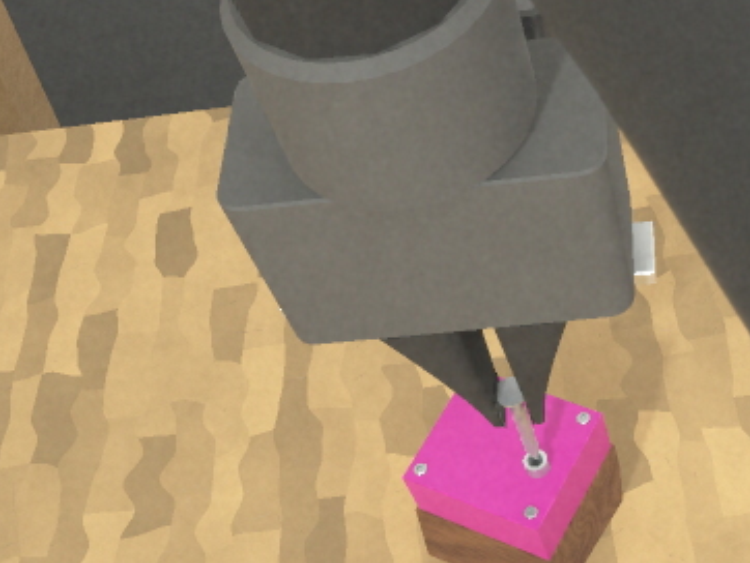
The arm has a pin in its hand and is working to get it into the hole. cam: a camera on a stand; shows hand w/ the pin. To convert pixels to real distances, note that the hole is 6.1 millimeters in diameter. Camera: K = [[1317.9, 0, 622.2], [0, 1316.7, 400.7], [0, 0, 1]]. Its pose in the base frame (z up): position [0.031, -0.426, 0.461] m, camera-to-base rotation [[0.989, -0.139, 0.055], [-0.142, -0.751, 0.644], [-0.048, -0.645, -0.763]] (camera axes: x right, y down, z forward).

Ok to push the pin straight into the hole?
Yes. It's lined up and straight, so push it straight in.

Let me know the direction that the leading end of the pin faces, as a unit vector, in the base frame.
[0.09, 0.14, -0.99]

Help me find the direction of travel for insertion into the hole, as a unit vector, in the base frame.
[0.09, 0.14, -0.99]

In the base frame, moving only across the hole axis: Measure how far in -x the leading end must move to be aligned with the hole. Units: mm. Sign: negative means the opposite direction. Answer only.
0

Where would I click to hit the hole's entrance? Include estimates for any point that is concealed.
[535, 460]

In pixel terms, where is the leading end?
[536, 459]

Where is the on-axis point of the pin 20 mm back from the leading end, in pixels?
[526, 432]

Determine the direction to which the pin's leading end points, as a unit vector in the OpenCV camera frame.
[0.12, 0.52, 0.84]

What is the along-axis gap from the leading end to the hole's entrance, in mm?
1

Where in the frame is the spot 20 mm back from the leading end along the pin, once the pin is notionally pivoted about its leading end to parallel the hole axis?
[526, 432]

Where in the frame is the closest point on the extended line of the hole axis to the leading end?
[534, 458]

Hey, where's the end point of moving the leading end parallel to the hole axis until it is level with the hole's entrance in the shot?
[536, 460]

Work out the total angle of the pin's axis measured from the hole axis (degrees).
0
